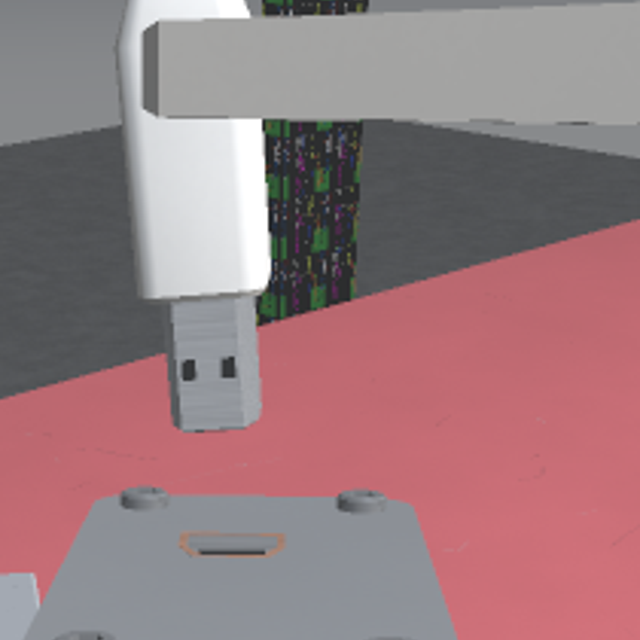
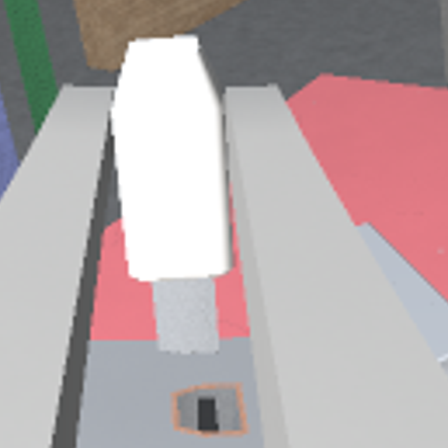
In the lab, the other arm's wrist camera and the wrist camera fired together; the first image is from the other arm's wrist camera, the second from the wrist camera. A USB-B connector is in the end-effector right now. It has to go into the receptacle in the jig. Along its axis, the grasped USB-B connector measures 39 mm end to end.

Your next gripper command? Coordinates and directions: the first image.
Tilt the USB-B connector's rear end 5° right and 4° to the far side, pivoting on its leading end. Roll it 2° counterclockwise, as seen from its rear end. Move the USB-B connector 1.6 mm right and 2.6 mm to the far side. Then guide it straight in.
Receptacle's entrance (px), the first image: (231, 544)
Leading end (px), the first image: (216, 422)
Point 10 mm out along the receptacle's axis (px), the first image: (233, 440)
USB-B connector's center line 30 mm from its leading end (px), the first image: (189, 74)
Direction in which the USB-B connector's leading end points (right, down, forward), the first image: [0.10, 0.91, 0.40]
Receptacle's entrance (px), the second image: (208, 409)
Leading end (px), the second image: (188, 336)
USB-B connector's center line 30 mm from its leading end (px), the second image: (169, 120)
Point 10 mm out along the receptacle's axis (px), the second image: (210, 356)
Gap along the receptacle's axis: 12.2 mm
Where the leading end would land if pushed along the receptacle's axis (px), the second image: (187, 402)
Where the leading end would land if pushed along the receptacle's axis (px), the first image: (214, 551)

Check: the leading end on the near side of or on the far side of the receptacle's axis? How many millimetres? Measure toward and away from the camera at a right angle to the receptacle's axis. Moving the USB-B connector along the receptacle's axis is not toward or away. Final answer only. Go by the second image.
Far side, 1.3 mm
